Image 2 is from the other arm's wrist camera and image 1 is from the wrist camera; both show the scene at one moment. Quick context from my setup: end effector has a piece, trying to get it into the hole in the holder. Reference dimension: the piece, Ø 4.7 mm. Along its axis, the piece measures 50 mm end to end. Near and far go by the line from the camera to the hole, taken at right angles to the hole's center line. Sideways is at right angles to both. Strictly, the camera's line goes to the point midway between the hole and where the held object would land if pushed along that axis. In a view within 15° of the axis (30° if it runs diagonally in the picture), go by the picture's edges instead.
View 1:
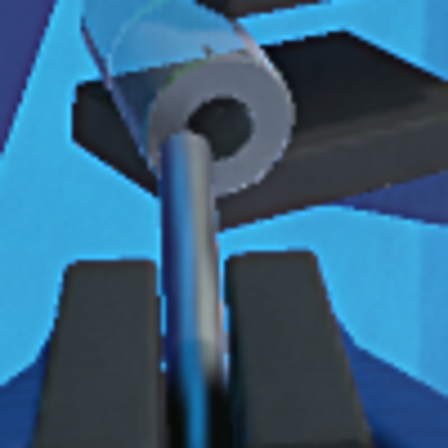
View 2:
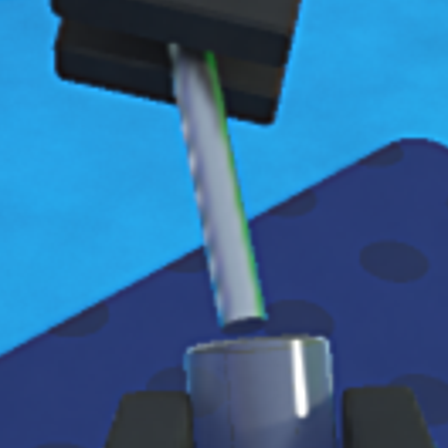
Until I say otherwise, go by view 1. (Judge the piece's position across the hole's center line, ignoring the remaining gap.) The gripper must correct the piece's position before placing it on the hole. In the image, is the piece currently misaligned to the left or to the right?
To the left

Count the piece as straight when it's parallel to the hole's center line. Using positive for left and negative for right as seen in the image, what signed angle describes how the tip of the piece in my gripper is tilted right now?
-15°

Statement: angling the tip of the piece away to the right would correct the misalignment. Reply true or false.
false
